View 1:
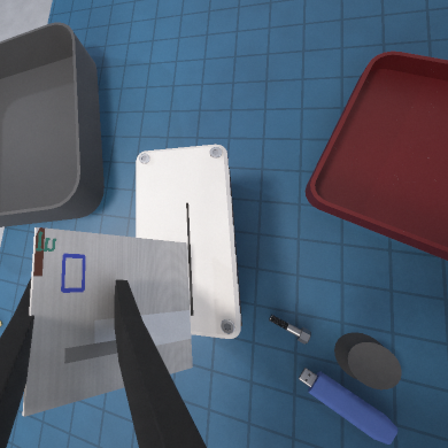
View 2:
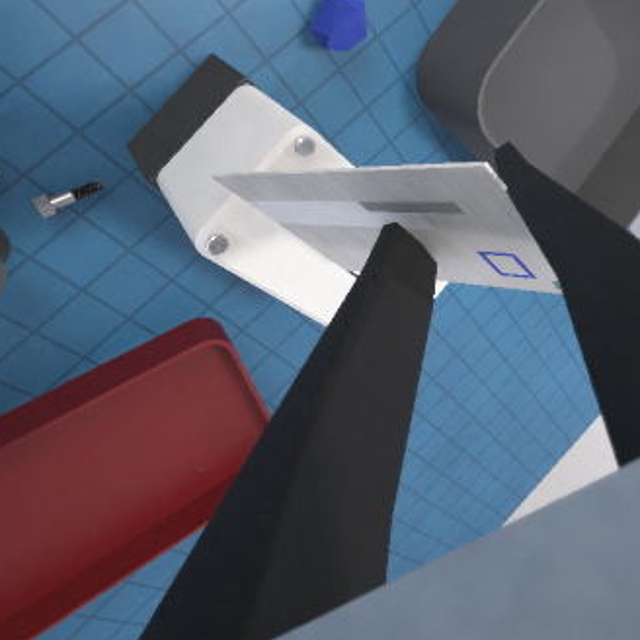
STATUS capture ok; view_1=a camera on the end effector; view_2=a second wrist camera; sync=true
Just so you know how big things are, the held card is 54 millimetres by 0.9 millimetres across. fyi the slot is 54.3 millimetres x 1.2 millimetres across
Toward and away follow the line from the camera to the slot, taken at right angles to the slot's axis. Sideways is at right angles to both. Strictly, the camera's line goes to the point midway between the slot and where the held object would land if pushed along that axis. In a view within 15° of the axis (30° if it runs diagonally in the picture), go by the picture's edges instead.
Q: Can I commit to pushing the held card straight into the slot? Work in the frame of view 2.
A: No. Tilt the held card's rear end 25 degrees left and 6 degrees farther from the camera, pivoting on its tip. Move the held card 3 mm right and 20 mm farther from the camera. Then slide it straight in.
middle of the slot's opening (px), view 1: x=189, y=256
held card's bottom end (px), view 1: x=188, y=302
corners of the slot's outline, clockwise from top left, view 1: x=186, y=204, x=188, y=204, x=193, y=313, x=190, y=313
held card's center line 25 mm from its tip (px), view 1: x=154, y=305
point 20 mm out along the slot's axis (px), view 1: x=183, y=255
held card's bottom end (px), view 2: x=285, y=227
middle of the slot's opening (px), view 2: x=322, y=252
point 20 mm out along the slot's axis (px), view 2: x=349, y=281
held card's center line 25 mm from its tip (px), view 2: x=344, y=230
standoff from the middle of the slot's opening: 7 mm
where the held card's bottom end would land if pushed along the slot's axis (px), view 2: x=277, y=218
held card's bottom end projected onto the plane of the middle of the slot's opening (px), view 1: x=190, y=301
